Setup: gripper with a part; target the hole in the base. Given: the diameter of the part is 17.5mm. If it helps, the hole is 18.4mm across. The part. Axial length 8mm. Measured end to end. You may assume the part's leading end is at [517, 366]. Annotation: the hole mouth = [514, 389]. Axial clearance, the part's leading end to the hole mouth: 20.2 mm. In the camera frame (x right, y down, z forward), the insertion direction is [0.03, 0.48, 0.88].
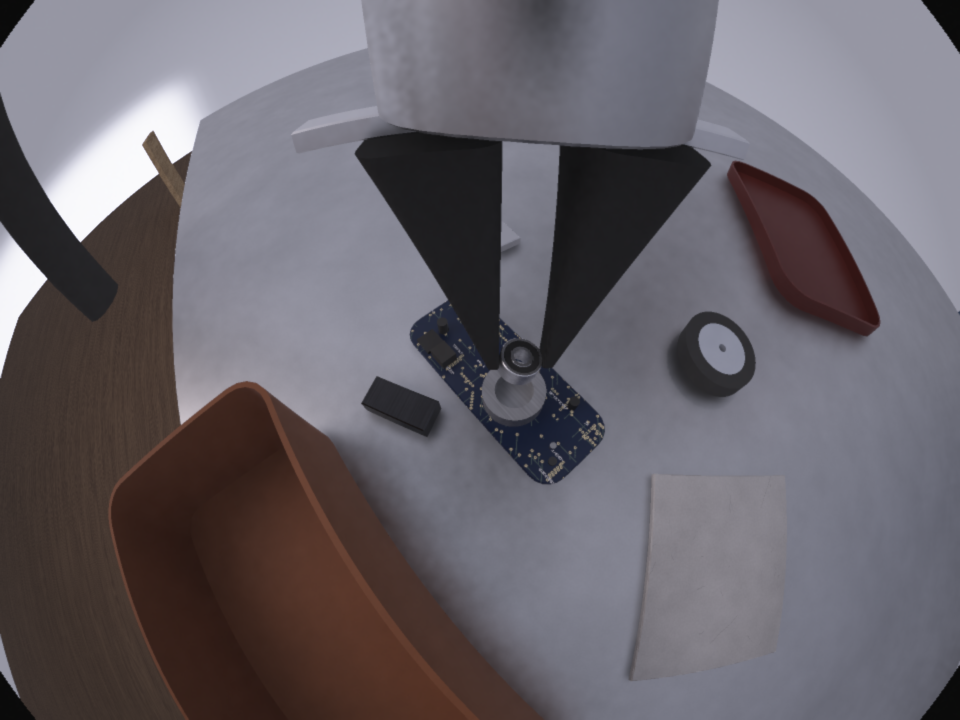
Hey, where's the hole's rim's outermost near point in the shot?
[511, 407]

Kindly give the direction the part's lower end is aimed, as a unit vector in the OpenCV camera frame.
[-0.15, 0.48, 0.86]

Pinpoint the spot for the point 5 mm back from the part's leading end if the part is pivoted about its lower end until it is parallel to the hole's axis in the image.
[517, 360]

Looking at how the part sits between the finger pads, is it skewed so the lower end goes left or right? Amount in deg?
Left, 11 degrees

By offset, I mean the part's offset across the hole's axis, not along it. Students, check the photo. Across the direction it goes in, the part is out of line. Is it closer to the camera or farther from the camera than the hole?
Farther

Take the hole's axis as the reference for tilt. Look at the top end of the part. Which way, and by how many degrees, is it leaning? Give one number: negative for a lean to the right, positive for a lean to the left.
-10°

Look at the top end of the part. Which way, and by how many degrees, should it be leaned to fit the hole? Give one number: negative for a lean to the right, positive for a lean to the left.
+10°
